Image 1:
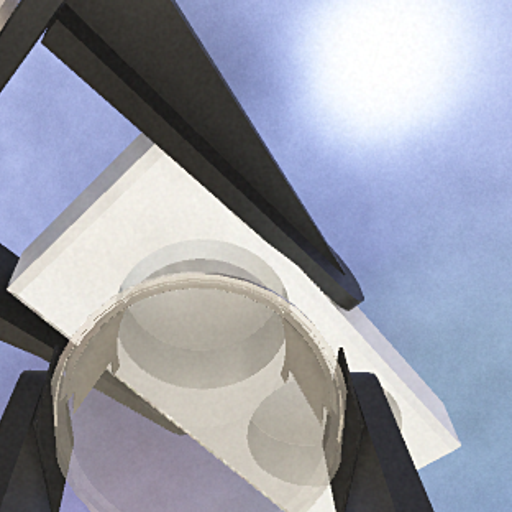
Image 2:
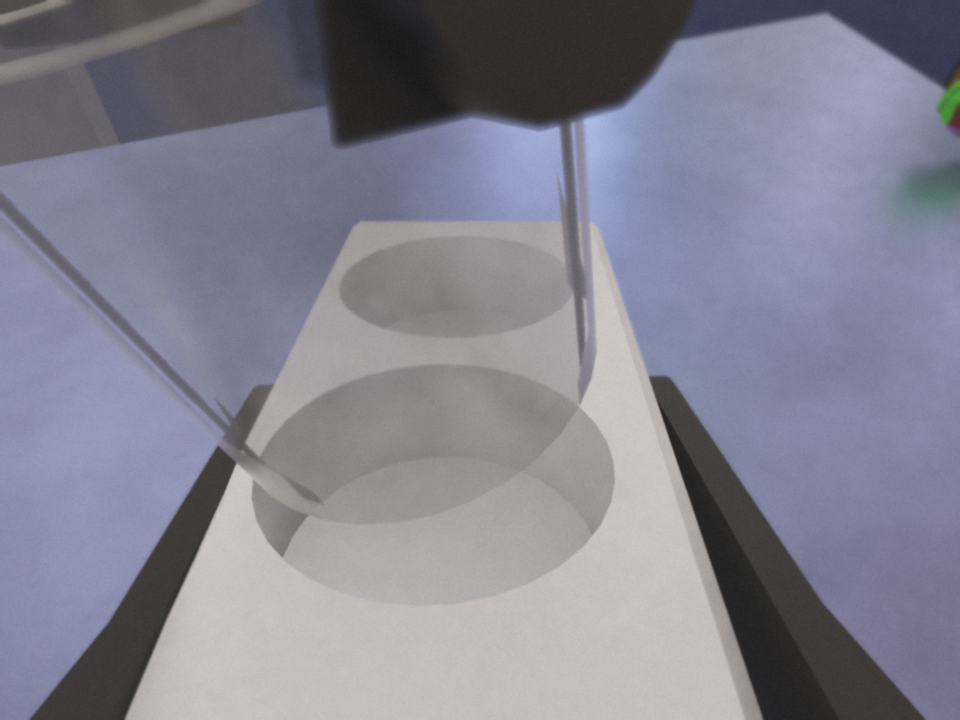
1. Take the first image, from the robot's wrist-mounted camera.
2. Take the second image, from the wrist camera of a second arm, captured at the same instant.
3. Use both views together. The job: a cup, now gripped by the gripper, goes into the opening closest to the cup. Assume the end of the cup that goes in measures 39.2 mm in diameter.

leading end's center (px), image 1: [201, 348]
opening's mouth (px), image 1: [202, 320]
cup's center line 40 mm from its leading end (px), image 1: [197, 416]
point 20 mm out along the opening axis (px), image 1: [202, 370]
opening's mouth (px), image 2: [434, 458]
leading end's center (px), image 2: [409, 358]
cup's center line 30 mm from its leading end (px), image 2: [289, 89]
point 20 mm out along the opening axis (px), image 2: [426, 310]
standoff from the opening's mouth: 15.5 mm
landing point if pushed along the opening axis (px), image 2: [418, 470]
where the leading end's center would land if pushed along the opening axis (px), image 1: [201, 310]
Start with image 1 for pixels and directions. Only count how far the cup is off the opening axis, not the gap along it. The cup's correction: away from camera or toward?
Away from the camera.
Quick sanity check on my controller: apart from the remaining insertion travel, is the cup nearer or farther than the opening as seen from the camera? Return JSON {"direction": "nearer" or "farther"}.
{"direction": "nearer"}
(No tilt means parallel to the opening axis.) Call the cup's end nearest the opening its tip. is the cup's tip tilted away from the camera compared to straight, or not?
yes
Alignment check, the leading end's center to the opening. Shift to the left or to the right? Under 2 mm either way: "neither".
neither
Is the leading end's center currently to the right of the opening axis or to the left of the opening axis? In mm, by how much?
left, 0.2 mm
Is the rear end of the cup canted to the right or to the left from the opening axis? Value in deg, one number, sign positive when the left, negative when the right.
1
